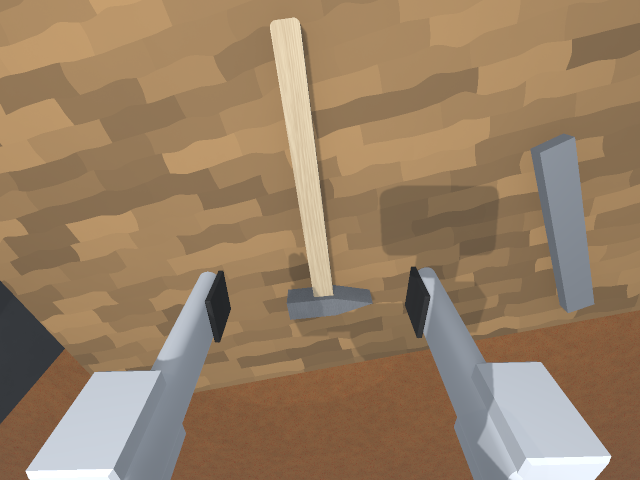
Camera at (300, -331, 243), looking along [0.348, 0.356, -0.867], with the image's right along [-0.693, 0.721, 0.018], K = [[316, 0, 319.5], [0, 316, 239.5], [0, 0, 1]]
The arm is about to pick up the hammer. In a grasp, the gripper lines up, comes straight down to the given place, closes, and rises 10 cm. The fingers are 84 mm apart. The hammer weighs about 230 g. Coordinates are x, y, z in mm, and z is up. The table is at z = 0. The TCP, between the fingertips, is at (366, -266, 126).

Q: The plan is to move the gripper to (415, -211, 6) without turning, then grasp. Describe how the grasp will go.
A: It's held firmly, and lifts cleanly.

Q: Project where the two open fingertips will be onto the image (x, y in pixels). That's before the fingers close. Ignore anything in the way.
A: (276, 269) and (368, 267)
